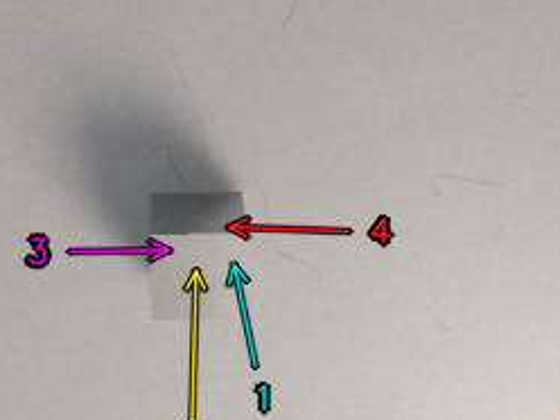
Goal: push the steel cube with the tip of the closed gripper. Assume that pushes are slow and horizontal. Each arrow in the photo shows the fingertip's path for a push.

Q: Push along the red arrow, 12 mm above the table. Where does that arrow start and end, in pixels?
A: From (349, 231) to (229, 227)

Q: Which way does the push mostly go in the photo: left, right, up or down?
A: left

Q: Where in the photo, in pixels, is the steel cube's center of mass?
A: (196, 256)

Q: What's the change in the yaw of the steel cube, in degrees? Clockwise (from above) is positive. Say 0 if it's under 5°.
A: -23
